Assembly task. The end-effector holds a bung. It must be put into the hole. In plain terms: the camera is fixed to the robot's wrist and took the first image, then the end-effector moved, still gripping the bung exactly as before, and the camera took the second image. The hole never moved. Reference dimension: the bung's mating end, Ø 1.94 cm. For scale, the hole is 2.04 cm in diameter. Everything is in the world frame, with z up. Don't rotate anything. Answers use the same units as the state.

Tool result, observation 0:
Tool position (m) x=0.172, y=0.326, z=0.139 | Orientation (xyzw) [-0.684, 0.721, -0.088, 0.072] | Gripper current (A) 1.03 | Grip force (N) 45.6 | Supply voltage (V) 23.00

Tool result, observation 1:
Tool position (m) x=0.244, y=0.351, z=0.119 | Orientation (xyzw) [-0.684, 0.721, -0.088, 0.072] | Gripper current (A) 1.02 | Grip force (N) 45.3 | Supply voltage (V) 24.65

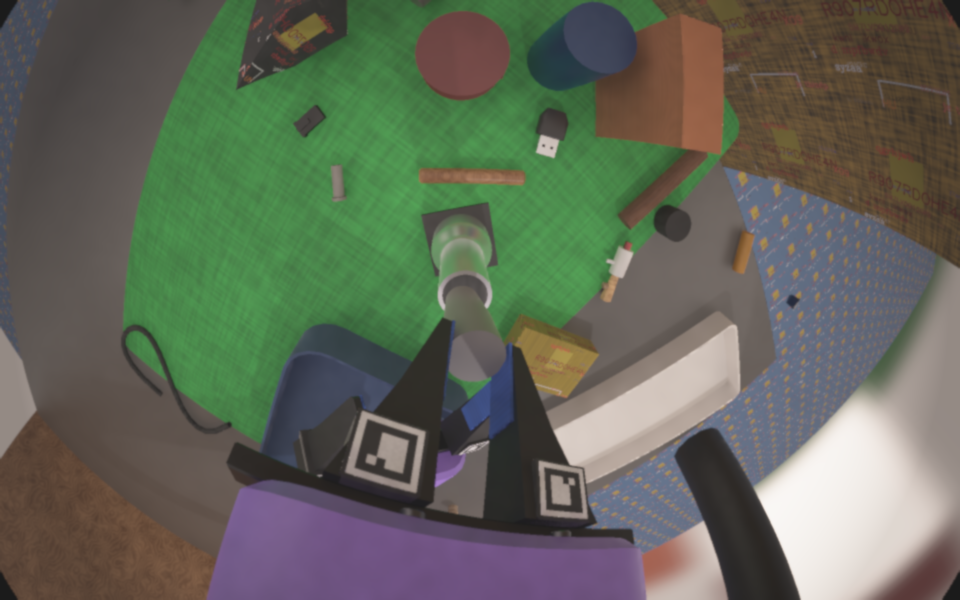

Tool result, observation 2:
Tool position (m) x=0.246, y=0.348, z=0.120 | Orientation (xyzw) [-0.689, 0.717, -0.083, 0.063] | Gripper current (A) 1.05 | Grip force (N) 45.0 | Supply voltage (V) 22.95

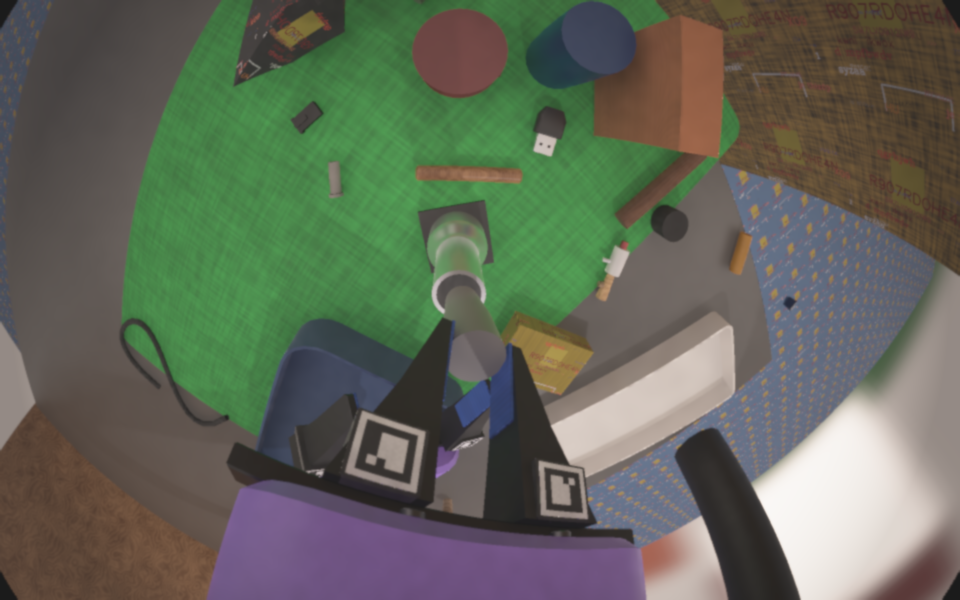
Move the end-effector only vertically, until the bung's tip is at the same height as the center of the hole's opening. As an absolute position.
x=0.246, y=0.348, z=0.118
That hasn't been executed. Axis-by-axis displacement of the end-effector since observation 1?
x=0.002, y=-0.003, z=0.001
